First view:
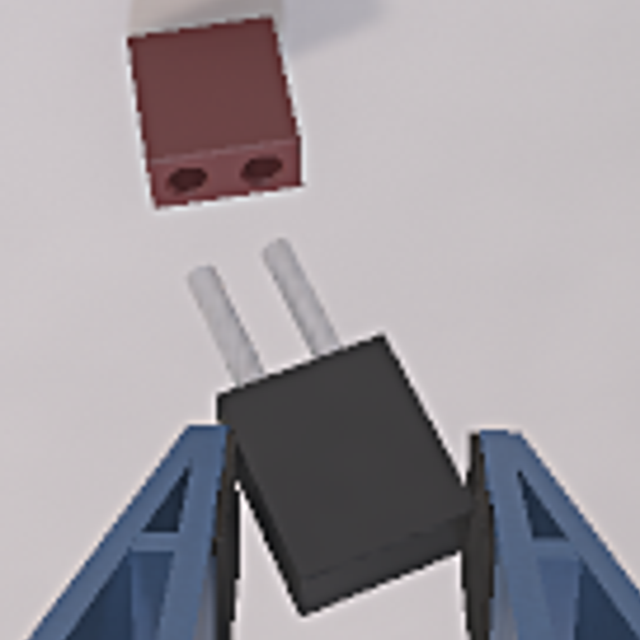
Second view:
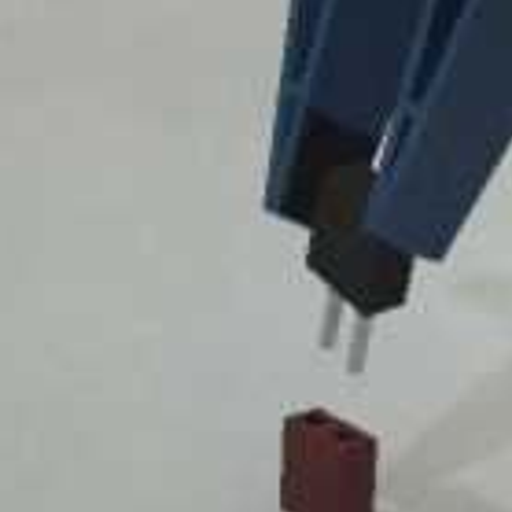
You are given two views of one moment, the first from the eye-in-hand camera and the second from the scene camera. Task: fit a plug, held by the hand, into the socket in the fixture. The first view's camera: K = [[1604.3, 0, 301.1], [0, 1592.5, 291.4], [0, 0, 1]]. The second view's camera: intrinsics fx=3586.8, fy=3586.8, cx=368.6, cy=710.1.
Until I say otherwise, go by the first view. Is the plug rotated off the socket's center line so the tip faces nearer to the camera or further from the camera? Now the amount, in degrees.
nearer, 3.9 degrees

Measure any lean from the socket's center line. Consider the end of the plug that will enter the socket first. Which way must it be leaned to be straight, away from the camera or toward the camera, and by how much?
Away from the camera, 3.9°

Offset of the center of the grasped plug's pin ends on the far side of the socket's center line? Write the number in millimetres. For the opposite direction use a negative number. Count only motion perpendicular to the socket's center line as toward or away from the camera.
-2.1

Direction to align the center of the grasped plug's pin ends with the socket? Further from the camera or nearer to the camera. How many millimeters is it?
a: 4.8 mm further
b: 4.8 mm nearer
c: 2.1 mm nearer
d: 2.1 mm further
d

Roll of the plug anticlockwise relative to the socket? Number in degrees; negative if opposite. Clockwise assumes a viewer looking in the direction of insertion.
-1.7

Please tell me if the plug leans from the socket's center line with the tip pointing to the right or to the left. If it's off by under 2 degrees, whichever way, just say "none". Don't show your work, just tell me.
left
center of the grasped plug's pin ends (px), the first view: x=238, y=261
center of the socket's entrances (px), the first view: x=226, y=176
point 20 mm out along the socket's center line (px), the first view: x=255, y=331
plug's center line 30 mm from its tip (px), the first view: x=363, y=515
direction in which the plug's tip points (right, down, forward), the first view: [-0.40, -0.78, 0.49]
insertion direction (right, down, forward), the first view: [-0.17, -0.81, 0.56]
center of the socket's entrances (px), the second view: x=330, y=426
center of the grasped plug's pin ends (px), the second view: x=340, y=357
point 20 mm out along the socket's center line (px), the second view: x=335, y=322
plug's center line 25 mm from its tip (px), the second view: x=363, y=240
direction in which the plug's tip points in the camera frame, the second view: [-0.16, 0.73, 0.66]
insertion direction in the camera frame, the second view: [-0.05, 0.87, 0.49]
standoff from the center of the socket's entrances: 12.8 mm
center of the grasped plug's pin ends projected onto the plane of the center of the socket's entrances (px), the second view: x=337, y=423
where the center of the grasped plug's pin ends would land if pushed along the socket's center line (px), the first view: x=220, y=164

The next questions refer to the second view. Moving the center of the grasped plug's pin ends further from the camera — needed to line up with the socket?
no

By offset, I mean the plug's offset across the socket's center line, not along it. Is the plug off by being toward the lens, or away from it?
Away from the lens, 1.8 mm.
